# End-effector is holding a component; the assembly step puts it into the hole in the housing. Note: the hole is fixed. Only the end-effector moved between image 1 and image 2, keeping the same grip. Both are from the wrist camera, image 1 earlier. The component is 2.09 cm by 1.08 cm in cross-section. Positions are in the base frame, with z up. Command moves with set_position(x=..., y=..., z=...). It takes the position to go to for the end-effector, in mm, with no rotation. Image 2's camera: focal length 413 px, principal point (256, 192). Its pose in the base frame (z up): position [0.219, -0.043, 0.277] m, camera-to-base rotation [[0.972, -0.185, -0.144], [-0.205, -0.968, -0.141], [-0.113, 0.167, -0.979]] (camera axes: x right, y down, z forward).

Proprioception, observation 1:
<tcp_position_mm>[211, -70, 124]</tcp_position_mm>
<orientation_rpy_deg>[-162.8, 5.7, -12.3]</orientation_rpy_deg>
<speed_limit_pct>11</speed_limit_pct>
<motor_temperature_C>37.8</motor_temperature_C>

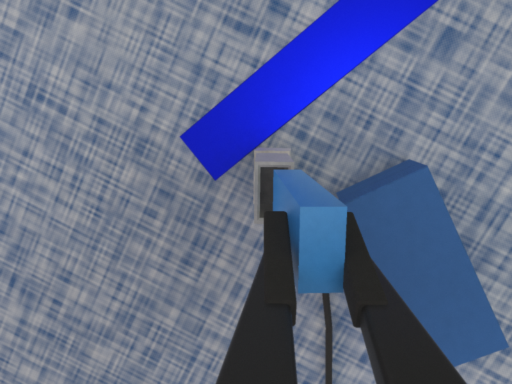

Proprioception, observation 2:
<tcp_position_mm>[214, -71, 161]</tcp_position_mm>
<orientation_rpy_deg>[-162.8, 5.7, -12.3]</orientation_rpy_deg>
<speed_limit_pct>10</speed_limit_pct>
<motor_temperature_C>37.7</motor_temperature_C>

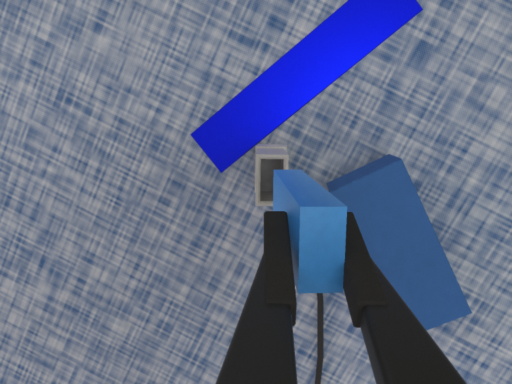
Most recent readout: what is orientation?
[-162.8, 5.7, -12.3]

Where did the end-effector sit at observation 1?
[211, -70, 124]

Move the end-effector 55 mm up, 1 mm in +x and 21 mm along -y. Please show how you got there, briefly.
Now at [214, -71, 161]
Move by [1, -21, 55]
x: 214 + 1 = 215
y: -71 - 21 = -92
z: 161 + 55 = 216
So: set_position(x=215, y=-92, z=216)
